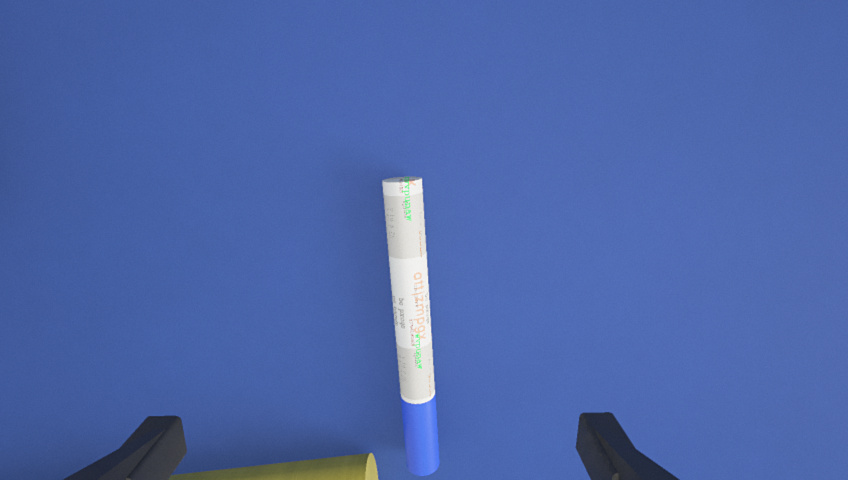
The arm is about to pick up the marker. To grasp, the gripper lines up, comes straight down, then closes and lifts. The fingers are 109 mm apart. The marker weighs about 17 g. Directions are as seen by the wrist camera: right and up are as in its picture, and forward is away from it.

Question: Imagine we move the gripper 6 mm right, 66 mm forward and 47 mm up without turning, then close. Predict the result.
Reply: It's held firmly, and lifts cleanly.

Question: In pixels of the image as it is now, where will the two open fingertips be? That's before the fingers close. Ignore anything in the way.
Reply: (284, 256) and (537, 255)
